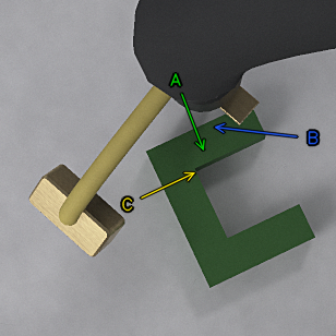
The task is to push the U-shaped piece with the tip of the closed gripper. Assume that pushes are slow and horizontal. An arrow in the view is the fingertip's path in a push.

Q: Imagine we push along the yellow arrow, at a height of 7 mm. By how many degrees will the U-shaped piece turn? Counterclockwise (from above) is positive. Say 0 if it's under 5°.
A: -20
